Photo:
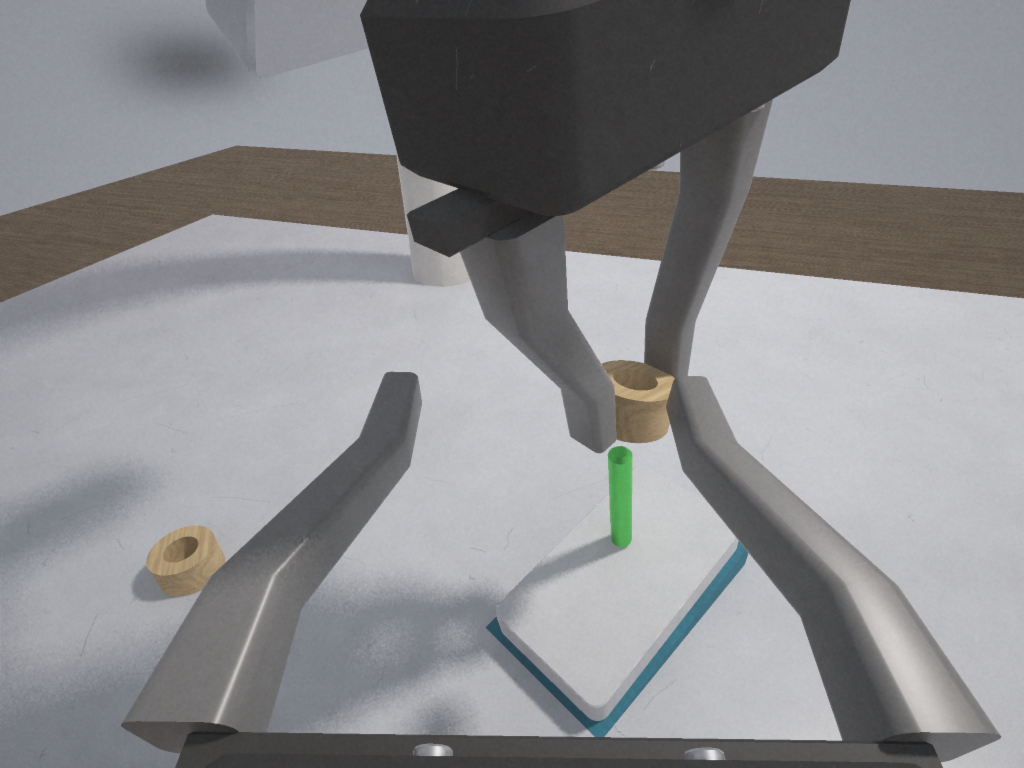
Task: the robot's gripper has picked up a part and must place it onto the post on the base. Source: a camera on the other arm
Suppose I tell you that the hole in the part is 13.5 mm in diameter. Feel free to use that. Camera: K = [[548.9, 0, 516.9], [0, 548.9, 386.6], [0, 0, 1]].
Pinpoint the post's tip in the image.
(620, 451)
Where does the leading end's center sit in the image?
(626, 420)
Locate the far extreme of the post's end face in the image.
(620, 446)
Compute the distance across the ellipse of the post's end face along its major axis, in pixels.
15 px
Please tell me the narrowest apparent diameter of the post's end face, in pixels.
11 px
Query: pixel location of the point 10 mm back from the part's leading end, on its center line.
(632, 392)
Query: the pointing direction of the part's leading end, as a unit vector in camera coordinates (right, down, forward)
[-0.08, 0.87, 0.49]
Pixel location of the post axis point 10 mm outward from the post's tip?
(619, 431)
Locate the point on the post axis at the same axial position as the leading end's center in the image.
(619, 415)
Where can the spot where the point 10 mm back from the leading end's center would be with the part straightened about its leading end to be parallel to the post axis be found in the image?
(626, 396)
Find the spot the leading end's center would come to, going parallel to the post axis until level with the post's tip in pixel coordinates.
(626, 456)
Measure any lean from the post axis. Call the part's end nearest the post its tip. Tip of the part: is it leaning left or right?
Left.
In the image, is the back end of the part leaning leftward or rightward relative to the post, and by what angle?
Rightward, 10.3°
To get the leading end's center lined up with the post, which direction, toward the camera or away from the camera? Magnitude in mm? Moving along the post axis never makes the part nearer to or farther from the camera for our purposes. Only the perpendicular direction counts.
away, 1.9 mm
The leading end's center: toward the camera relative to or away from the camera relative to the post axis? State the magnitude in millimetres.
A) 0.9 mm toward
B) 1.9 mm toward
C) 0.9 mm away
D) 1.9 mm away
B
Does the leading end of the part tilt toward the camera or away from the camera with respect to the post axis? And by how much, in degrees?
toward, 14.1 degrees
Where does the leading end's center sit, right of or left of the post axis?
right
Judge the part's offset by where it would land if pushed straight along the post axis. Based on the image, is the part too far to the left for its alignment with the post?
No
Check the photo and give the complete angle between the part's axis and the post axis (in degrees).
17.5 degrees
